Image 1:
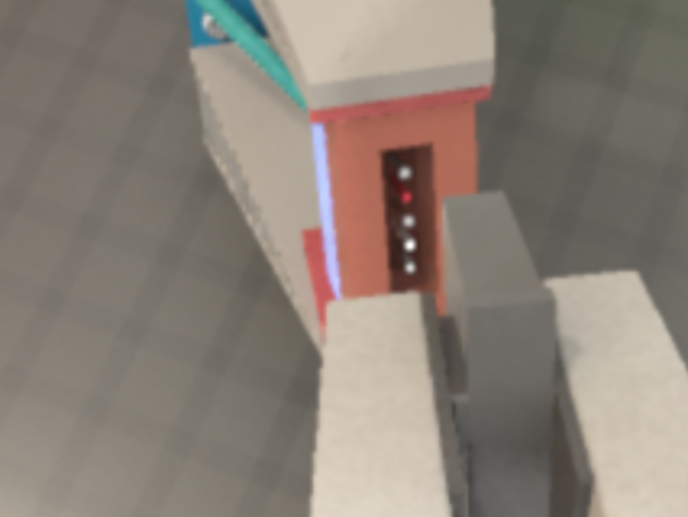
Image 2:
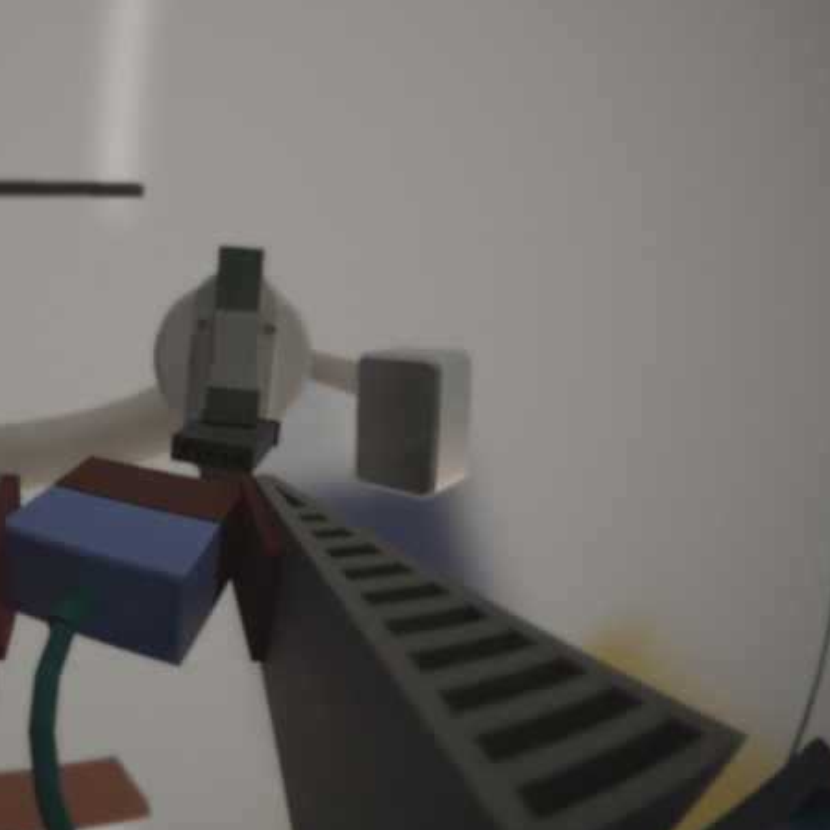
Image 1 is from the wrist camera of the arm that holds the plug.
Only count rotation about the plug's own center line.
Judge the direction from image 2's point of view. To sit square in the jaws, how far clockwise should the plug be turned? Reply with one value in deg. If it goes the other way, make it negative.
0
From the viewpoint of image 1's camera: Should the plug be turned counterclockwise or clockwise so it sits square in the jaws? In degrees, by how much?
0°
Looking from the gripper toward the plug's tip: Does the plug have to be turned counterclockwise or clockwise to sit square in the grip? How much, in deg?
0°
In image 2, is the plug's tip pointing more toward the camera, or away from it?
Toward
